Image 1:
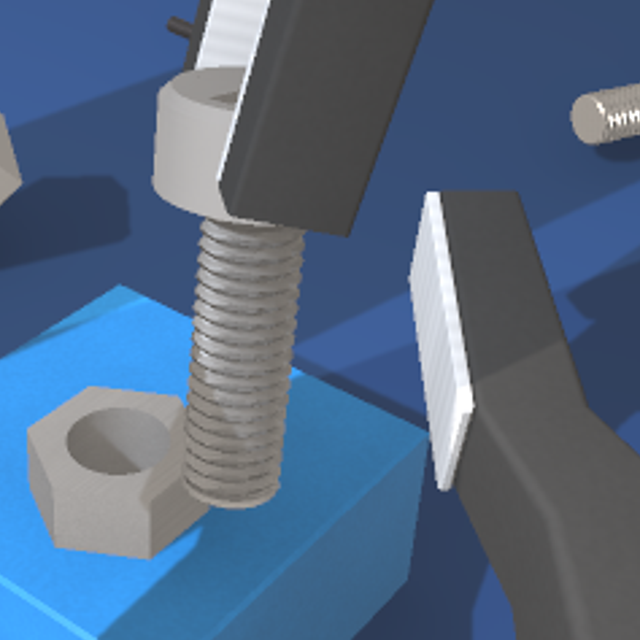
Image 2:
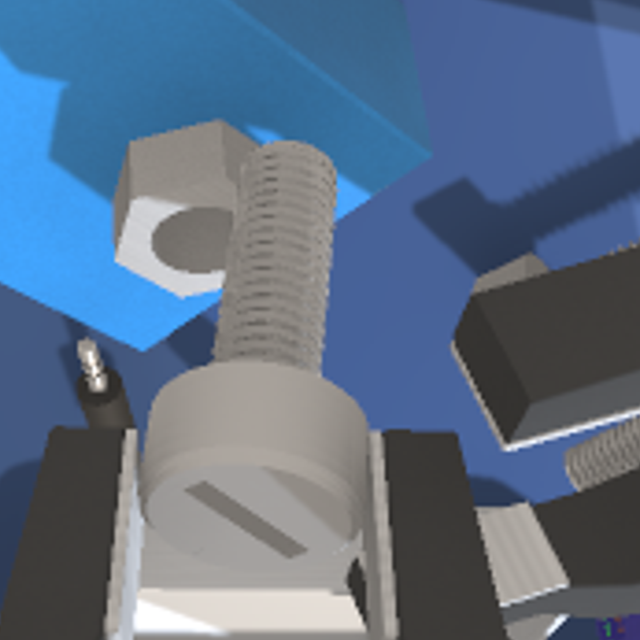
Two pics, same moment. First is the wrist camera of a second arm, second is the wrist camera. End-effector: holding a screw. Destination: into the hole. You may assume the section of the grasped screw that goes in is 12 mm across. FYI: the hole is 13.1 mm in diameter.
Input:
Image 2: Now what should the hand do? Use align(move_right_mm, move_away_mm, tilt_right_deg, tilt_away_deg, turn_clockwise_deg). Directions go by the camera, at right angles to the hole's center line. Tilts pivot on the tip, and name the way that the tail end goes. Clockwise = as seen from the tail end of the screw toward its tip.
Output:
align(-11.4, 11.8, 10, 5, 0)
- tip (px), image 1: (229,484)
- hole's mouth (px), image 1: (118,440)
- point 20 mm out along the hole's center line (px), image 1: (118,308)
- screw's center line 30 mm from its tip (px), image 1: (251,250)
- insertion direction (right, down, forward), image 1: [-0.02, 0.85, 0.53]
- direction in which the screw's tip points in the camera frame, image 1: [-0.07, 0.93, 0.37]
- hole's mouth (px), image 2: (202,241)
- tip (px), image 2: (288,175)
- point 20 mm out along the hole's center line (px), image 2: (212,371)
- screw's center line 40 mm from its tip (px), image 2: (256,451)
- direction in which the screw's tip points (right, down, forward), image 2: [0.10, -0.84, 0.53]
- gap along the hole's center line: 0.1 cm
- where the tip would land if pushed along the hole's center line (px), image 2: (288,168)
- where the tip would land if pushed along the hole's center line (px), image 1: (228,491)
